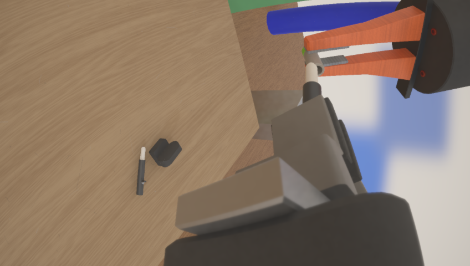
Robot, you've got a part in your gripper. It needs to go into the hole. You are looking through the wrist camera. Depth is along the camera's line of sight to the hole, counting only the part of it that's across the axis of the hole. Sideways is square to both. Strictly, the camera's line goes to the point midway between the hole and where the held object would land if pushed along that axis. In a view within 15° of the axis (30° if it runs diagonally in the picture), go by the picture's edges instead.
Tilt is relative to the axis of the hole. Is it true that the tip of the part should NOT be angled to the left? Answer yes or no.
no
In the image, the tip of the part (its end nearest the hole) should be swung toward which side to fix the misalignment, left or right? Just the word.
left
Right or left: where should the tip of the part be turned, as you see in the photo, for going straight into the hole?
left
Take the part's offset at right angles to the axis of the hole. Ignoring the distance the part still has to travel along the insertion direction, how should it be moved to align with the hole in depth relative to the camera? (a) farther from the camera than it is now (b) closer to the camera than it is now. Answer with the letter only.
a
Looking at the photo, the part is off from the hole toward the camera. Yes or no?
Yes
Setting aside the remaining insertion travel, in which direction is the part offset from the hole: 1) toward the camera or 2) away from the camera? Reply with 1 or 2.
1
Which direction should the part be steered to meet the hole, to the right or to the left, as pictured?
It should be steered to the right.
